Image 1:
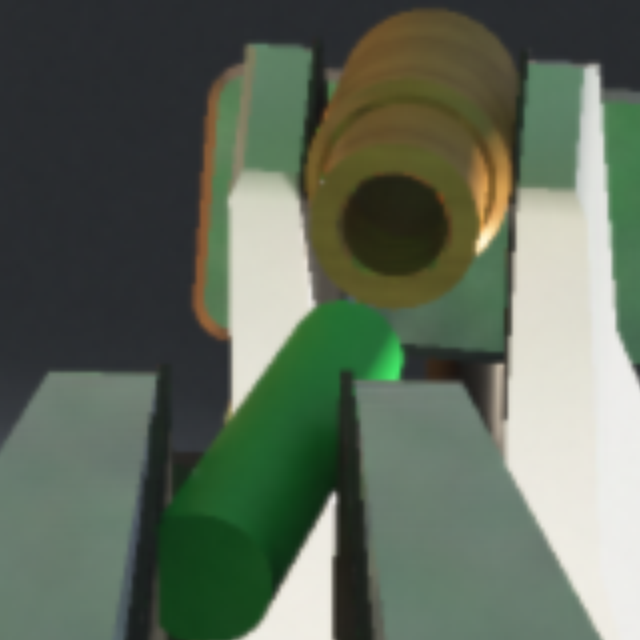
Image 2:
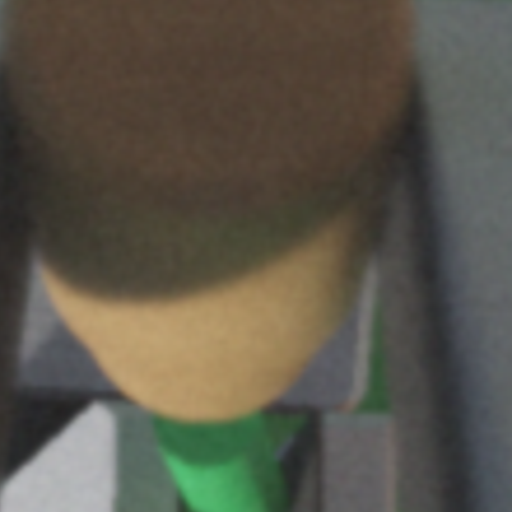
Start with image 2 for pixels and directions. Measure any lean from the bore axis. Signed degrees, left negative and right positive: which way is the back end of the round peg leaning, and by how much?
+6°
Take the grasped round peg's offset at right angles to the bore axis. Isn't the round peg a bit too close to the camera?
No
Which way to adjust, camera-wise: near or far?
Near.
